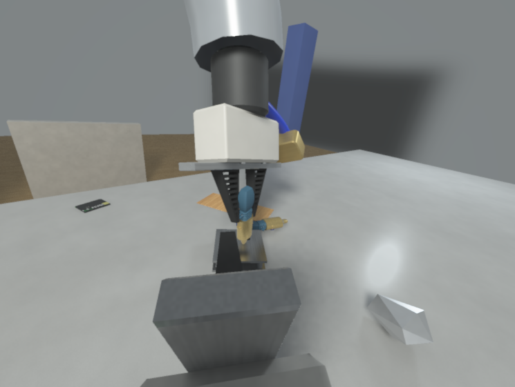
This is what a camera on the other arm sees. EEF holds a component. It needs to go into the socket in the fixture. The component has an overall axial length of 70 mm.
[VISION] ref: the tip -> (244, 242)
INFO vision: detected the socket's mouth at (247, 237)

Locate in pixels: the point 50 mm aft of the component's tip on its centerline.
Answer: (245, 205)

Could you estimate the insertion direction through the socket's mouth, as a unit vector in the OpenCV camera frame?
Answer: [-0.11, 0.91, 0.39]

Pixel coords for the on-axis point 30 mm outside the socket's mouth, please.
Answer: (250, 214)

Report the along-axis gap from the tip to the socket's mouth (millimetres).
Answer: 0.6 mm

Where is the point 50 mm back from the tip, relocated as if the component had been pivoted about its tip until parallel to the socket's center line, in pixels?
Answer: (248, 201)

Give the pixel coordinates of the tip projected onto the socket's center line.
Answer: (247, 237)

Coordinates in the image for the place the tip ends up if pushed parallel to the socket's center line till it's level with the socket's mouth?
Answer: (243, 242)

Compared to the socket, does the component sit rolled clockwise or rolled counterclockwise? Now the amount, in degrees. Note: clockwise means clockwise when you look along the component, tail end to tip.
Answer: Hard to tell from this view: somewhere between 74 degrees clockwise and 13 degrees clockwise. A closer look or another angle would help.

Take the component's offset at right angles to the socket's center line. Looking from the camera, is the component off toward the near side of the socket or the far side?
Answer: Near side

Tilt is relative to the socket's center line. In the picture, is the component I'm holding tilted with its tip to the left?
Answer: No

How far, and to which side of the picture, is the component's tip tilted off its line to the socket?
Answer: 2° to the right

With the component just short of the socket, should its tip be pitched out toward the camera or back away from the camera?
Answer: Out toward the camera

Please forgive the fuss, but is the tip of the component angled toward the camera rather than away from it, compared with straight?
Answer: No

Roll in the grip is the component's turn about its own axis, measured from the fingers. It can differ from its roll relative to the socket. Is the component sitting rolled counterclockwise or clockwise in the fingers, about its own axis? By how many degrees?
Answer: Can't tell exactly from this view: probably between 35 degrees clockwise and 26 degrees counterclockwise. A closer look or another angle would help.
